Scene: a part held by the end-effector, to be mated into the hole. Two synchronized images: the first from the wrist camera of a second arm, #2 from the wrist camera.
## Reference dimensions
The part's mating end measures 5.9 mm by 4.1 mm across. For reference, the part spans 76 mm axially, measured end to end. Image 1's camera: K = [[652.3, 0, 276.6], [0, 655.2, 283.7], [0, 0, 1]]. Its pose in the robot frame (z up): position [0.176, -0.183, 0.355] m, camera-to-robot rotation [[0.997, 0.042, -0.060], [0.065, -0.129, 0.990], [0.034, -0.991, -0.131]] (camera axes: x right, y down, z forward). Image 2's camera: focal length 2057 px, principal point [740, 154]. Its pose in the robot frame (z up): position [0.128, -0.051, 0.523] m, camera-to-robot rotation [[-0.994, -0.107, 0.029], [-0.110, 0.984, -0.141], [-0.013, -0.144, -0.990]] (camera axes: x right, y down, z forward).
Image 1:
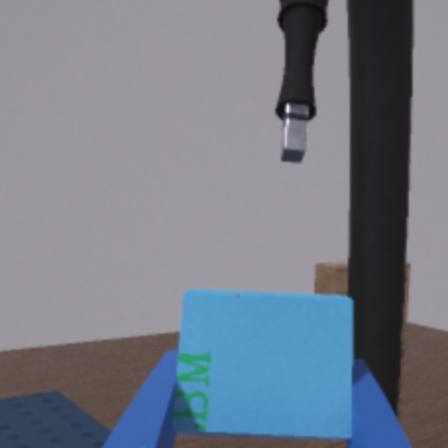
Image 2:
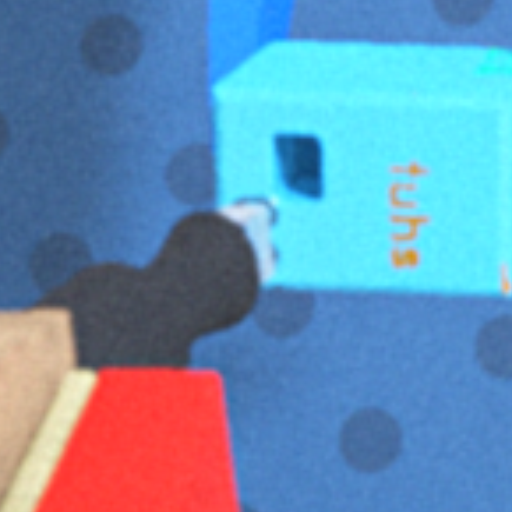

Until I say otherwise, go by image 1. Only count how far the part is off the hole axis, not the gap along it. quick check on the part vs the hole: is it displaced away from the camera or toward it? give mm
toward the camera, 1 mm
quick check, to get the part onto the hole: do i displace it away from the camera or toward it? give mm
away from the camera, 1 mm
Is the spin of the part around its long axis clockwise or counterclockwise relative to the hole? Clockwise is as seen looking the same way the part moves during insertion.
Counterclockwise
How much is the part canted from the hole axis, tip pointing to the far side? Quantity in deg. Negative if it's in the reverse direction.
2
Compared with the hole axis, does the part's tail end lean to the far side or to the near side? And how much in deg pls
Near side, 2°
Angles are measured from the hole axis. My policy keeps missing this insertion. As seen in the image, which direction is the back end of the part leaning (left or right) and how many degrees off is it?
Right, 2 degrees
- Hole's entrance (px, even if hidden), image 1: [302, 302]
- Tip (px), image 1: [292, 156]
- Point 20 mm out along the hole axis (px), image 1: [306, 194]
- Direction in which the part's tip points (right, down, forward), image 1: [-0.07, 0.97, -0.22]
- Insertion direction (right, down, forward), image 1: [-0.04, 0.96, -0.26]
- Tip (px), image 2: [246, 241]
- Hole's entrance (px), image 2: [296, 169]
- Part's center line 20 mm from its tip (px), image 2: [158, 313]
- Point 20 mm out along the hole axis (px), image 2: [235, 231]
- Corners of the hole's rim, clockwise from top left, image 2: [269, 133], [320, 135], [322, 204], [272, 202]
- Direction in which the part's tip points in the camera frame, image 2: [0.07, -0.21, 0.98]
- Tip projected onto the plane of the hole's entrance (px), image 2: [326, 157]
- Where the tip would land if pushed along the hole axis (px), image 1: [286, 300]
